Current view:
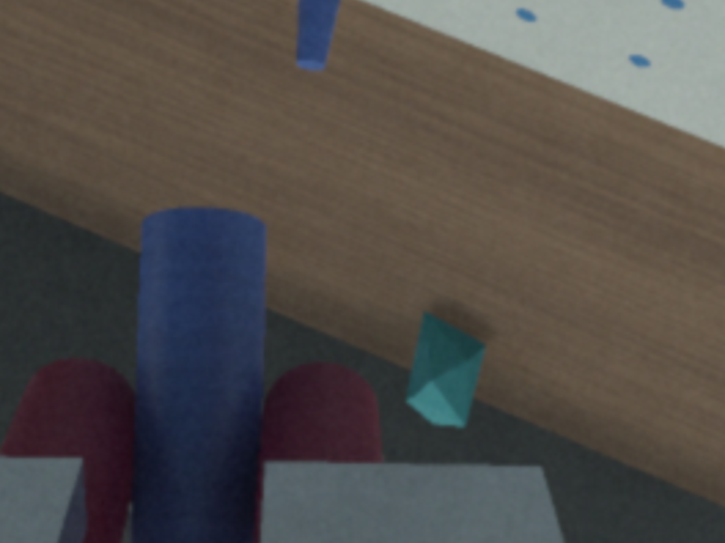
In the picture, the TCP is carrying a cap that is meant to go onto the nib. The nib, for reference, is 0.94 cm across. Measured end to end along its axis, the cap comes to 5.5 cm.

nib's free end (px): [310, 65]
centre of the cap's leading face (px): [204, 223]
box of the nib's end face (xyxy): [296, 60, 324, 69]
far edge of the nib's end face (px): [309, 69]
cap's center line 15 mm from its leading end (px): [200, 376]
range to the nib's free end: 13.7 cm
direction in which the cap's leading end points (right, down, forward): [0.02, -0.99, 0.16]
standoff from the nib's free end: 17 mm
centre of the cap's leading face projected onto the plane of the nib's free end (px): [228, 53]
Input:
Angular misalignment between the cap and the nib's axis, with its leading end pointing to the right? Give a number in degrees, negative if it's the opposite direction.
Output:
-6
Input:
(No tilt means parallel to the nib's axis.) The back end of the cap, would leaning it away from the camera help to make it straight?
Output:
Yes
